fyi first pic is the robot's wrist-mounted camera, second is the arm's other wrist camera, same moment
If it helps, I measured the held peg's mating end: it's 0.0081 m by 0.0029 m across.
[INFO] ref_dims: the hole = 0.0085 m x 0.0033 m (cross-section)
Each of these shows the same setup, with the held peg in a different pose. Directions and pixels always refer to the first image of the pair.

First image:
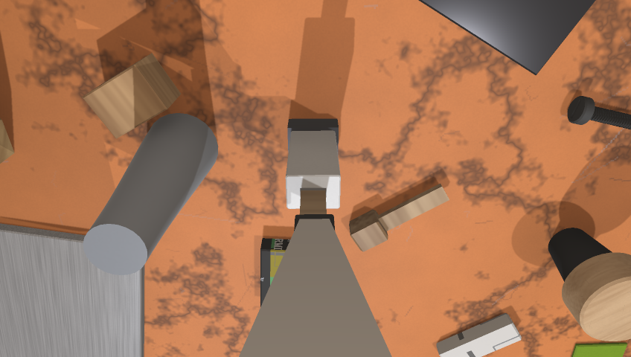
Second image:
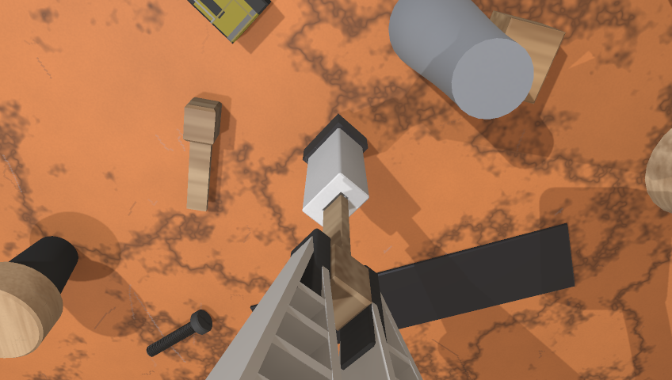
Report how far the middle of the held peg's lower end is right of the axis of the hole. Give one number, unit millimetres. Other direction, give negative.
0.0
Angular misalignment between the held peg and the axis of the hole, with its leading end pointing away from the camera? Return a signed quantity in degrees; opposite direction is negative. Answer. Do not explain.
0
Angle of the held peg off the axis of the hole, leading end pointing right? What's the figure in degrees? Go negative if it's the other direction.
0
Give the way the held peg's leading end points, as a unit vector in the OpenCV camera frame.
[0.00, -0.46, 0.89]

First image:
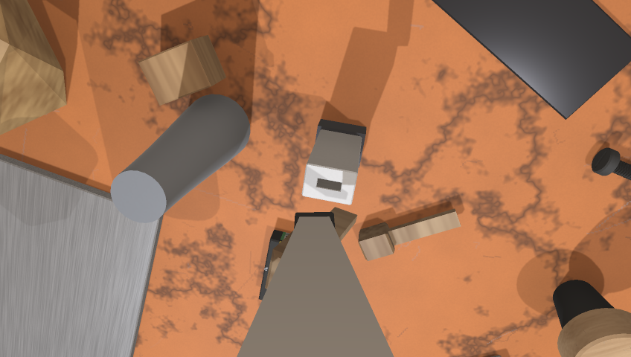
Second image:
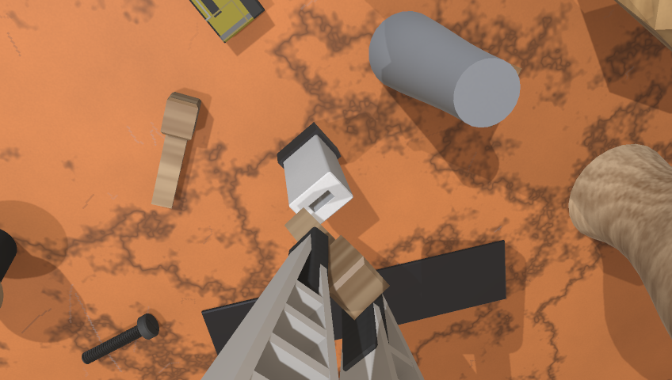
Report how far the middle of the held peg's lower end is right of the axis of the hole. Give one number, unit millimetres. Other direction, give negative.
7.3
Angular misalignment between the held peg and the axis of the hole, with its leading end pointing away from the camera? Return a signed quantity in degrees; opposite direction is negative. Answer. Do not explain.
5
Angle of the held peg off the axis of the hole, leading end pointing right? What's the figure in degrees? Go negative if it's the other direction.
14
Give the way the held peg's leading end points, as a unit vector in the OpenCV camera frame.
[0.36, -0.26, 0.90]

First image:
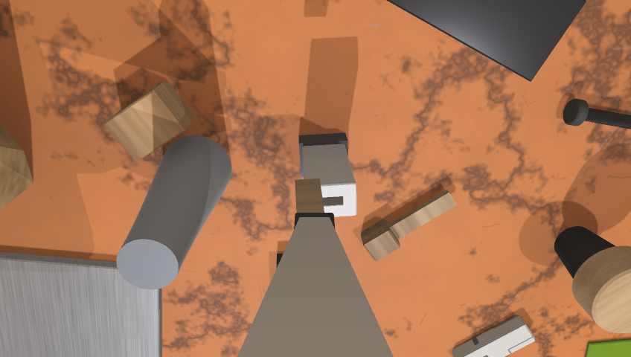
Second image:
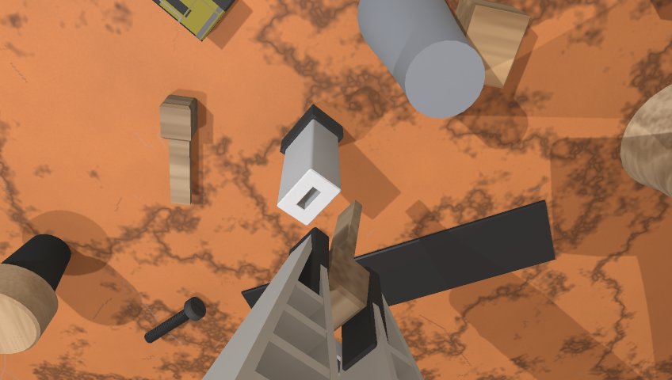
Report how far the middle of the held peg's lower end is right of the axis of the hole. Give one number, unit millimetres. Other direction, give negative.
-7.1
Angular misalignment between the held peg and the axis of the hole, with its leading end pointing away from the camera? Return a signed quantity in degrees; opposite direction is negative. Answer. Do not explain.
-10
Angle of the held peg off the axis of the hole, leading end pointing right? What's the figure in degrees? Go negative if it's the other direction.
-1
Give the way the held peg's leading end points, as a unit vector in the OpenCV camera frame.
[-0.07, -0.56, 0.83]

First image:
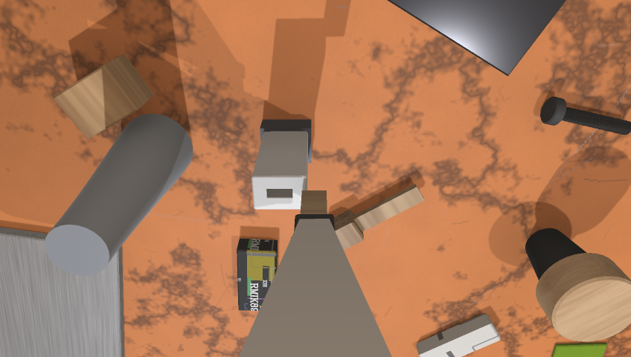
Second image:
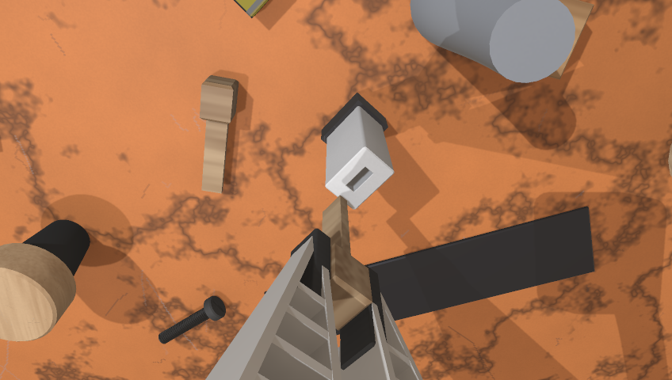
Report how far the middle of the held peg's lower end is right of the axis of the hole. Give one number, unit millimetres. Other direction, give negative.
11.5
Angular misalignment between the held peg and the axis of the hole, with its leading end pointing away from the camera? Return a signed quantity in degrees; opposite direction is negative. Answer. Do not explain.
0
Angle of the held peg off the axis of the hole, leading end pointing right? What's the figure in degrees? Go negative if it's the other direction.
1
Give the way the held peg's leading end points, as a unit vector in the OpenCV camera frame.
[0.01, -0.46, 0.89]
